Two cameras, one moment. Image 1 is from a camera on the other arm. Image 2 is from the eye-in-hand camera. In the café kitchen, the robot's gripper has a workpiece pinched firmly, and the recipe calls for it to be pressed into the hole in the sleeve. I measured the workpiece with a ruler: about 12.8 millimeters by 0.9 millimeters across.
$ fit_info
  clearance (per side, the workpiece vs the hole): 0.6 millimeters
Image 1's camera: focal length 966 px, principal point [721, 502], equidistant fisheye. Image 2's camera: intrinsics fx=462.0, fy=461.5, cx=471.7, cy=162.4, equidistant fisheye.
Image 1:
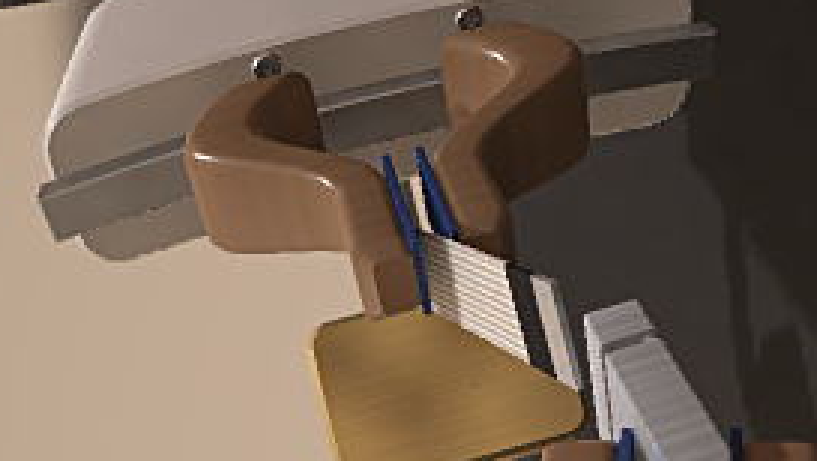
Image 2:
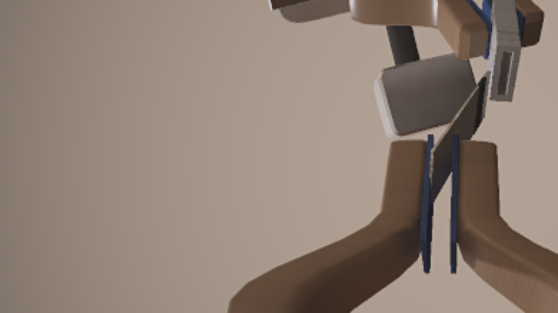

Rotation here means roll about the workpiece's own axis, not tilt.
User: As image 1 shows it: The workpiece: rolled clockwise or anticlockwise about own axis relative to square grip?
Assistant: Anticlockwise
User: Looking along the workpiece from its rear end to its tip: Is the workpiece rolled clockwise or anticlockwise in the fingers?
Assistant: Clockwise
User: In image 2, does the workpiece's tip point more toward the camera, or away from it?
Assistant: Away
